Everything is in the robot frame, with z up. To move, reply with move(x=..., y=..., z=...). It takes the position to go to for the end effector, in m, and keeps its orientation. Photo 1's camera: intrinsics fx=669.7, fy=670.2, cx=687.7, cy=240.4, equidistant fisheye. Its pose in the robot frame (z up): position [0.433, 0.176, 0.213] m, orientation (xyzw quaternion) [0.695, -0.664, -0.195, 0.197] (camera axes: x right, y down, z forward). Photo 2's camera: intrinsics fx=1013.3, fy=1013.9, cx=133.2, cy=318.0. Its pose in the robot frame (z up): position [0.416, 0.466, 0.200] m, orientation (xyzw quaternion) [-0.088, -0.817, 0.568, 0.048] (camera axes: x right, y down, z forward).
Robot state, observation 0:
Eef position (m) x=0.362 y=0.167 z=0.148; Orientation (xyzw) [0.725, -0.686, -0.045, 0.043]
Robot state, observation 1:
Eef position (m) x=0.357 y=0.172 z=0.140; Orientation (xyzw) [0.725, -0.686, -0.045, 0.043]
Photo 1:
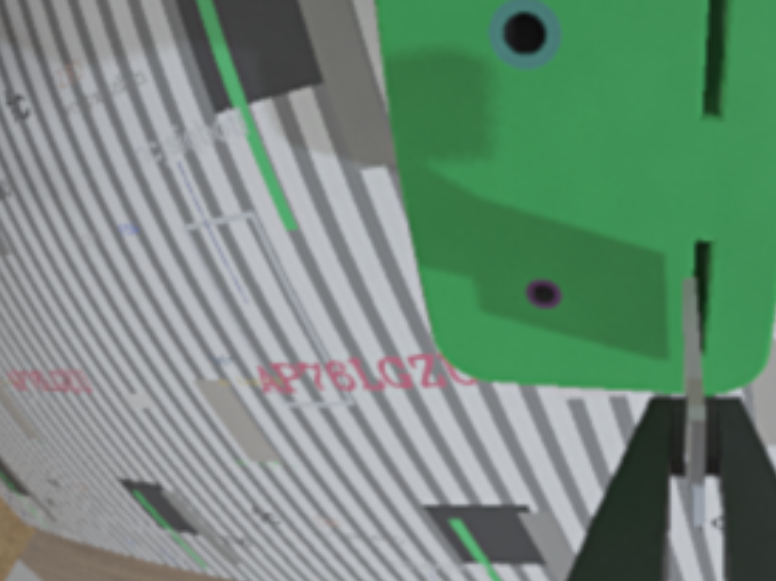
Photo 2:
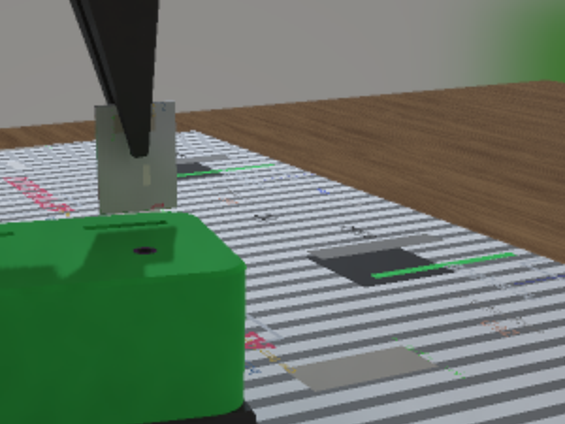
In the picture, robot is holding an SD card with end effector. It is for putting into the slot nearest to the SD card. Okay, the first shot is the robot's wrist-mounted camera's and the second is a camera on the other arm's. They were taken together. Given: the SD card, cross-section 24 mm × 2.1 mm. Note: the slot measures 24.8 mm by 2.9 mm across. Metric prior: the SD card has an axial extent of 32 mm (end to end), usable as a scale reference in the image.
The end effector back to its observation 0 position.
move(x=0.362, y=0.167, z=0.148)

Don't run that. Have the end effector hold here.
move(x=0.357, y=0.172, z=0.140)
